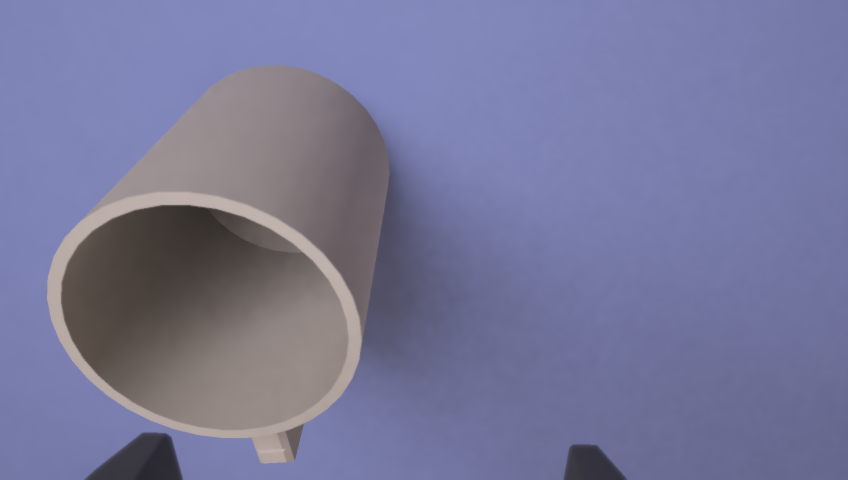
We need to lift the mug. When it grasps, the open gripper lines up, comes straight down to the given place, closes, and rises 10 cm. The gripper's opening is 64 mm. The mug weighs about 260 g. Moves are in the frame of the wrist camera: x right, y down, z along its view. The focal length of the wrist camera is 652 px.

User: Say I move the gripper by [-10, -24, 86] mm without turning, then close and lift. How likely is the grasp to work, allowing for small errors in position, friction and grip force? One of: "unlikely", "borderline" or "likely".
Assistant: likely

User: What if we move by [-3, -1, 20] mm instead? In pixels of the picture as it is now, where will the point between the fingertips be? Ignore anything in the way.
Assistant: [366, 425]
